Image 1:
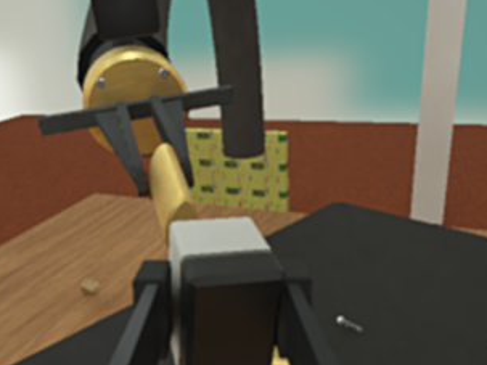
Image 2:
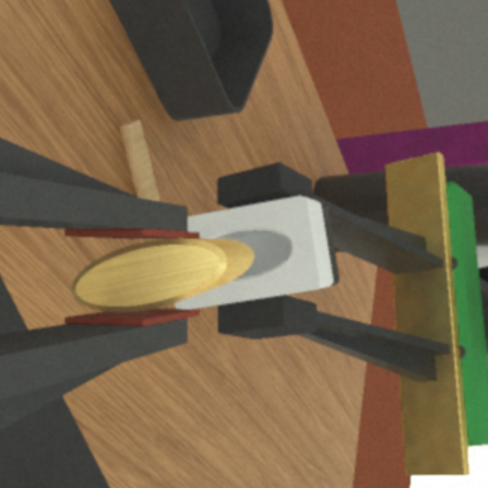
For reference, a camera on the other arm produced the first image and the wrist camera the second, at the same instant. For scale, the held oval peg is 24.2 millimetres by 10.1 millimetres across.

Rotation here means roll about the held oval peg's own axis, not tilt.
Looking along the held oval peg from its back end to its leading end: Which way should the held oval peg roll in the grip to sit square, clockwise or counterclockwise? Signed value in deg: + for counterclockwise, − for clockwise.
-12
